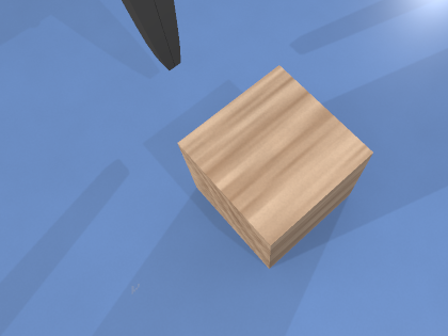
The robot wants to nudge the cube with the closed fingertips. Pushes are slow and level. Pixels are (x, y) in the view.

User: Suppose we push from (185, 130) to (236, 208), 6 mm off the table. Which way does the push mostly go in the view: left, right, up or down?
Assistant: down

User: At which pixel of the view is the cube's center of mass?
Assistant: (274, 172)

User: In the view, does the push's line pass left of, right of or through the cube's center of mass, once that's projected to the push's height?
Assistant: Left of it

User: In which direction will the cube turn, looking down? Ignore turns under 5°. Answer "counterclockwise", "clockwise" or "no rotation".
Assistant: counterclockwise
